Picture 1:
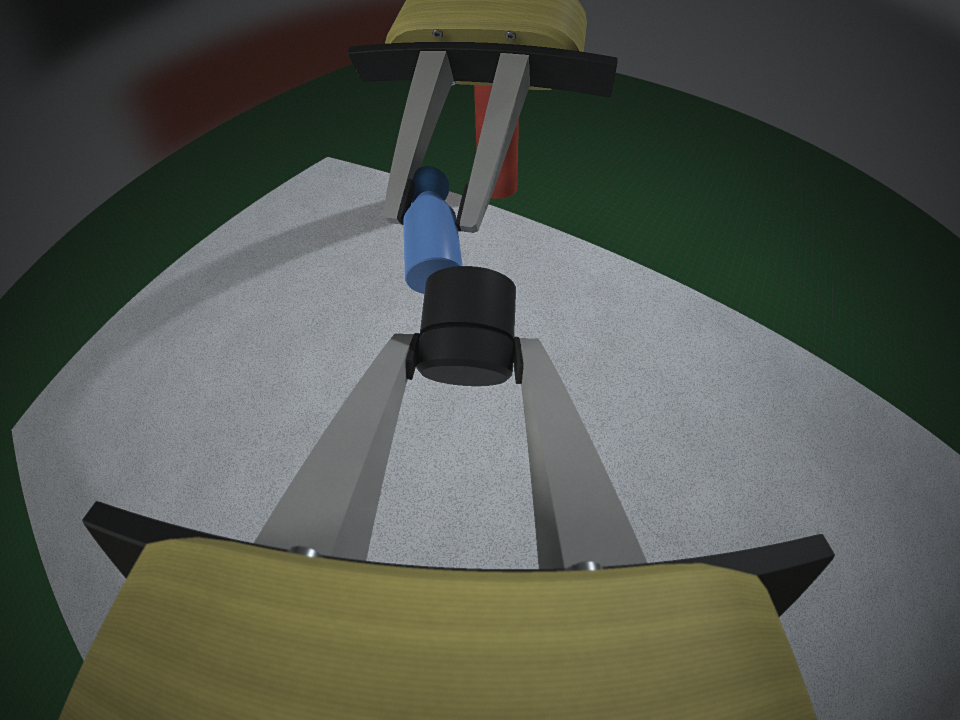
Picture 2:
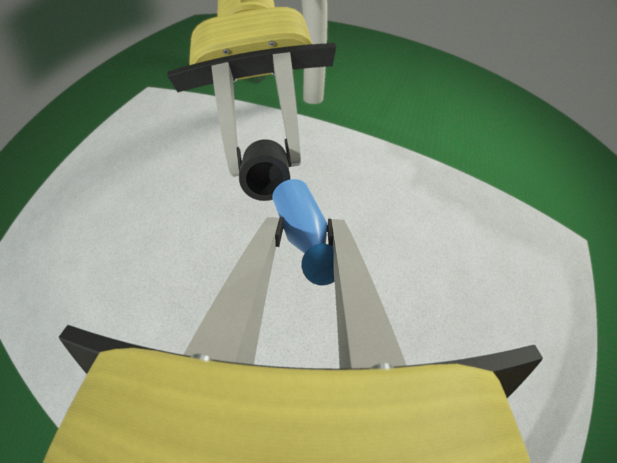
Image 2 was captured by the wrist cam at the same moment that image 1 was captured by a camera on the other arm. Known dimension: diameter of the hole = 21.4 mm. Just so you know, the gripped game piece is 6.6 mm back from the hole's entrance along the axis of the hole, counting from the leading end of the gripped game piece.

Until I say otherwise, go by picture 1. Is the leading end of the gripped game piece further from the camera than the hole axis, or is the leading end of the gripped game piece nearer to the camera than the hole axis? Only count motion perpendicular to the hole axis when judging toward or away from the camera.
further

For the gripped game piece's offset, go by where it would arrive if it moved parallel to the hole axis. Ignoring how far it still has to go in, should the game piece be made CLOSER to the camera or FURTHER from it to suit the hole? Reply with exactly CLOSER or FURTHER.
CLOSER

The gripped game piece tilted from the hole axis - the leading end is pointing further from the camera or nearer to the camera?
nearer

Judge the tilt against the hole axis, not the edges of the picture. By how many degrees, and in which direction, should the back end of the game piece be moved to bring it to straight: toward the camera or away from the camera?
13°, toward the camera

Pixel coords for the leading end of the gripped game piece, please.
(434, 277)

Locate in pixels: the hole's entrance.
(470, 286)

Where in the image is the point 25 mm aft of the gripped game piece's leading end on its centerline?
(430, 228)

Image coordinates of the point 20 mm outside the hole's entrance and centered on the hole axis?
(474, 235)

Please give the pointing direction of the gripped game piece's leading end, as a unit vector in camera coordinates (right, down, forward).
[0.12, 0.88, -0.45]

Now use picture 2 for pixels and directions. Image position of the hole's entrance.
(264, 179)

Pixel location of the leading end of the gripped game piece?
(290, 193)

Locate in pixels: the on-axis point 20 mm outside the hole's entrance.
(264, 196)

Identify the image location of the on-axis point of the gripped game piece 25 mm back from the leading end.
(304, 224)

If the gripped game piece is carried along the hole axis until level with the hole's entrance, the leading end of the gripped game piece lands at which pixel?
(289, 188)

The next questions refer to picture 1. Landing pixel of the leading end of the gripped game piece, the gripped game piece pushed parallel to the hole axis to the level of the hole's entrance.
(432, 294)

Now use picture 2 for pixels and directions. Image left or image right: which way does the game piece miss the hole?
Image right

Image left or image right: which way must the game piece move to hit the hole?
Image left
